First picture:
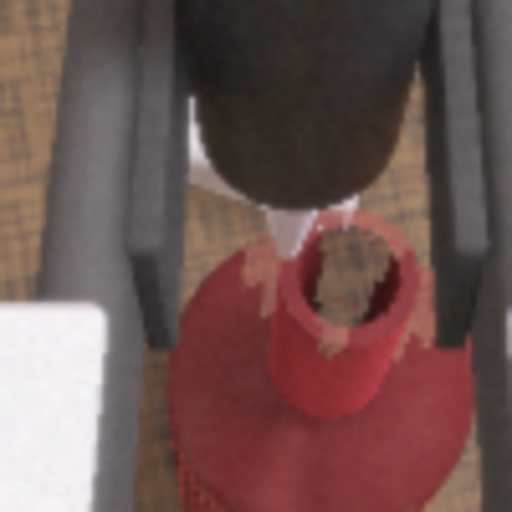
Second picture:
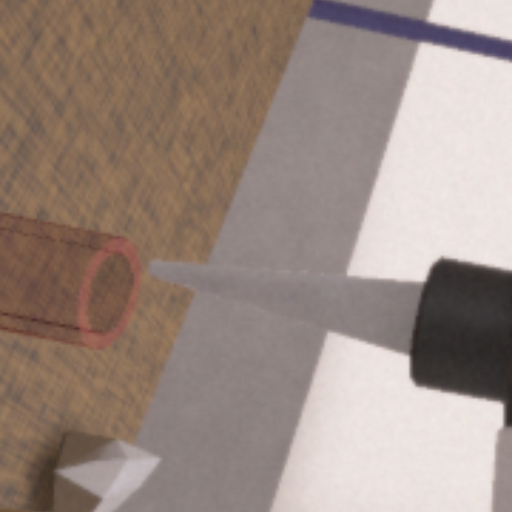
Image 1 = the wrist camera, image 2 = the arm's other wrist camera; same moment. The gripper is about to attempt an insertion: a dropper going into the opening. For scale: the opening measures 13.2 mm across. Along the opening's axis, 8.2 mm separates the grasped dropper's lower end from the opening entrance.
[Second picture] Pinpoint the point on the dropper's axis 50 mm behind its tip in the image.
(479, 331)

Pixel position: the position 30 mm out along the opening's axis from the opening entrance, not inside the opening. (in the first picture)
(371, 193)

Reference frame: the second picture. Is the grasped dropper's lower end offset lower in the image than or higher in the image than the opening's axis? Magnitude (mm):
Higher, 5.1 mm

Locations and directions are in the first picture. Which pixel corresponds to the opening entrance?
(349, 275)

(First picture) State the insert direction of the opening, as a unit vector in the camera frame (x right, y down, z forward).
[-0.06, 0.49, 0.87]

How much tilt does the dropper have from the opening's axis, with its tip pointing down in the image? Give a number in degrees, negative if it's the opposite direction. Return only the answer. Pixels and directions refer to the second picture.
1

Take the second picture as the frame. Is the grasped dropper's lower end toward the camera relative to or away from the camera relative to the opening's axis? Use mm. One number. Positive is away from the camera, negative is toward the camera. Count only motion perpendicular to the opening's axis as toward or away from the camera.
-6.6

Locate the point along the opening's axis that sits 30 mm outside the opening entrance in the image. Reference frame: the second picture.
(300, 331)

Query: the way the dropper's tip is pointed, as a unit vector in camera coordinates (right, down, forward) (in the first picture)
[-0.04, 0.49, 0.87]

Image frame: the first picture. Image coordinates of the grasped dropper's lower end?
(287, 249)

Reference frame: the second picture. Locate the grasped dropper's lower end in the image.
(152, 268)

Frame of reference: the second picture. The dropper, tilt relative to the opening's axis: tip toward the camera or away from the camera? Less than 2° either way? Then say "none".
none

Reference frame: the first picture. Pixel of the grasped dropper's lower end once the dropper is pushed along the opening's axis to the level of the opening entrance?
(284, 270)

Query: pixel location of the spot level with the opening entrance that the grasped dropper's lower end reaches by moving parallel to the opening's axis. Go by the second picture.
(97, 256)

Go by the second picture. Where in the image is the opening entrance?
(111, 293)

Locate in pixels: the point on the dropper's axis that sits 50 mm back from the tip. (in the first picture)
(301, 80)
